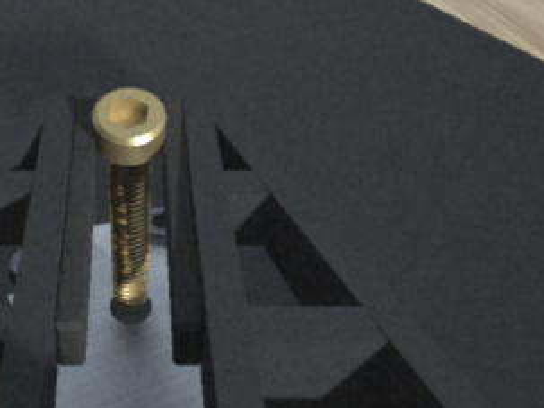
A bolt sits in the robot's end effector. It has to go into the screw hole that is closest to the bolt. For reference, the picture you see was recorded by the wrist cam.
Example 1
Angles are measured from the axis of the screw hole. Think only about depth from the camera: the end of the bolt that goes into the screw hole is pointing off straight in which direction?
Away from the camera
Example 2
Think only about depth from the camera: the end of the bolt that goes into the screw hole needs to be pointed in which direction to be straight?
Toward the camera
